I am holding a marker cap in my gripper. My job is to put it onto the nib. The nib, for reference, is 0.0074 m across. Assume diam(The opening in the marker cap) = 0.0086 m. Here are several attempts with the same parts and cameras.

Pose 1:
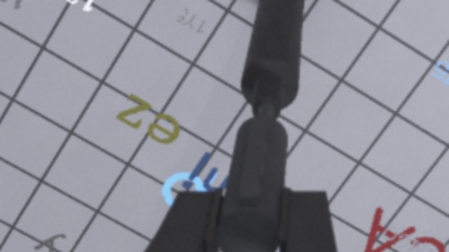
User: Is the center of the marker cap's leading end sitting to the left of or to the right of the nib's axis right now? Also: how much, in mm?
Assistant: 0.0 mm
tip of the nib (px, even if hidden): (263, 127)

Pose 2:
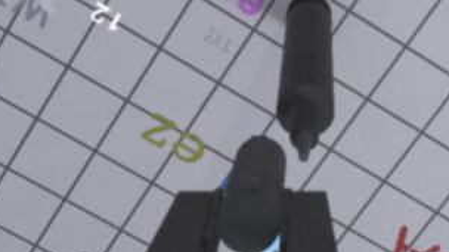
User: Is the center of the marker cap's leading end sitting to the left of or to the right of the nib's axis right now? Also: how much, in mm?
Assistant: left, 9.1 mm
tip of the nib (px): (303, 157)

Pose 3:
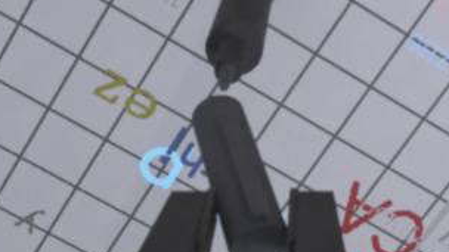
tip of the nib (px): (223, 86)

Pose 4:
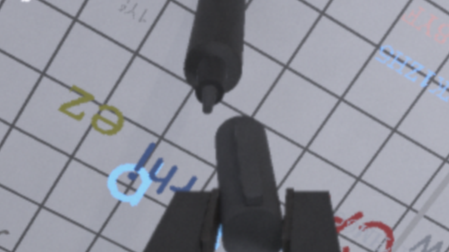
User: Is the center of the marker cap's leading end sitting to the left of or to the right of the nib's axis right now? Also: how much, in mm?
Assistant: right, 7.7 mm
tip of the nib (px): (207, 109)

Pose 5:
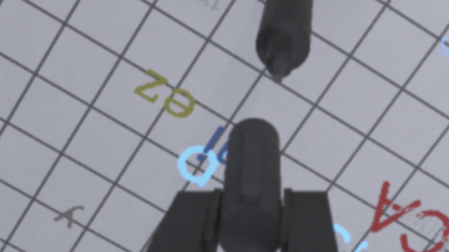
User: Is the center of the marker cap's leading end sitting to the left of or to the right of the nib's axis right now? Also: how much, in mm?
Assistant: left, 2.9 mm
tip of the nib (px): (277, 79)

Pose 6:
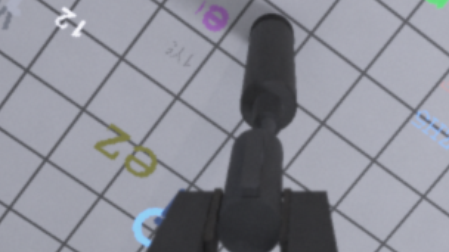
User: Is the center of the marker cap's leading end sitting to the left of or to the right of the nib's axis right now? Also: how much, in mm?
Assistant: left, 1.9 mm
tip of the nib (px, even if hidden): (266, 139)

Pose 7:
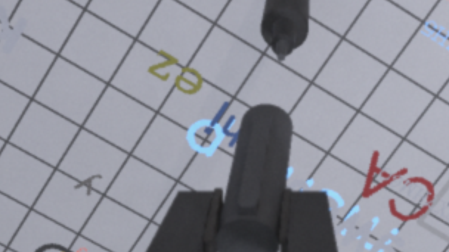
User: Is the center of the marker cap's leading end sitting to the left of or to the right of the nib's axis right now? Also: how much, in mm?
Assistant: left, 1.3 mm
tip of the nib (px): (281, 57)

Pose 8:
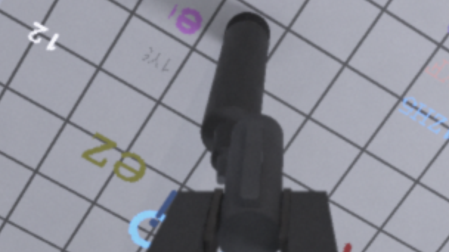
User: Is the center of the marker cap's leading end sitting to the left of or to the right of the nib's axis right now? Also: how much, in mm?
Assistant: right, 6.4 mm
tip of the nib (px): (221, 180)
